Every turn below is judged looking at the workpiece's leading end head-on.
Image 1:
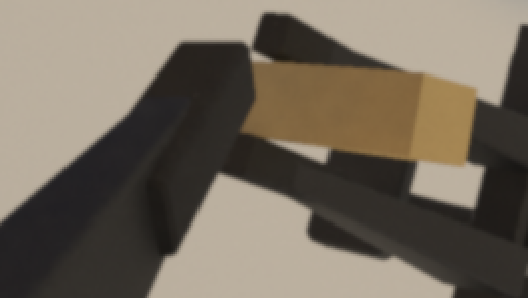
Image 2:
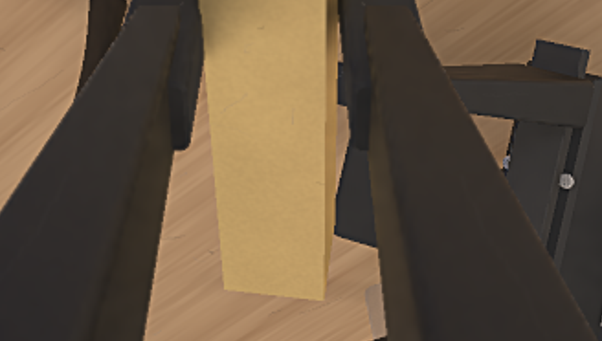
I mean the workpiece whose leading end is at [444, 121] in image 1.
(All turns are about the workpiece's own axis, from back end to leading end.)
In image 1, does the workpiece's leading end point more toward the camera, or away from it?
Toward
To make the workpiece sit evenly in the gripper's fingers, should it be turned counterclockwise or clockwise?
Clockwise
